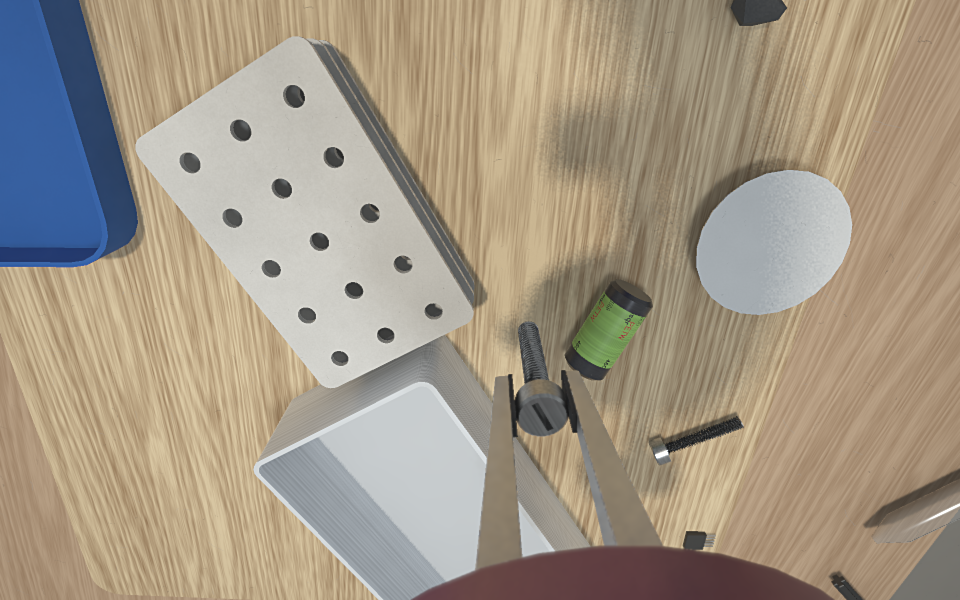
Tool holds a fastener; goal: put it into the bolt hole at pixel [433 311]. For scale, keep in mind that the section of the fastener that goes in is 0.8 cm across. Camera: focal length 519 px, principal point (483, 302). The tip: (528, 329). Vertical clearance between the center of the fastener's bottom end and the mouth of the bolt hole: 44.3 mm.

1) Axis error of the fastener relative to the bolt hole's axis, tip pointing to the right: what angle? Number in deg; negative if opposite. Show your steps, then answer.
Tip at (528, 329)
50 mm back along its center line: (541, 410)
If it were straight, that would be at (541, 410)
The difference has a component of 0.0 px to the left
At about 3.43 px/mm, that's 0.0 / 3.43 = 0.0 mm
Its rear end leans asin(0.0 / 50) = 0° that way
Final answer: 0

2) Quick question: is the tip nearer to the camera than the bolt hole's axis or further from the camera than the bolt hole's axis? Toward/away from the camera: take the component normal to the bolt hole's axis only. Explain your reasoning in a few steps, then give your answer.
Tip at (528, 329), bolt hole at (433, 311)
Gap along the axis ≈ 44.3 mm
Pushed straight in, it lands at (520, 284)
Its miss has a component of 29.4 px nearer to the camera
Scale that way ≈ 1.98 px/mm
Offset = 29.4 / 1.98 = 14.8 mm
Final answer: nearer
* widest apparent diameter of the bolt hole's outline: 18 px
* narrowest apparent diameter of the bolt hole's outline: 16 px
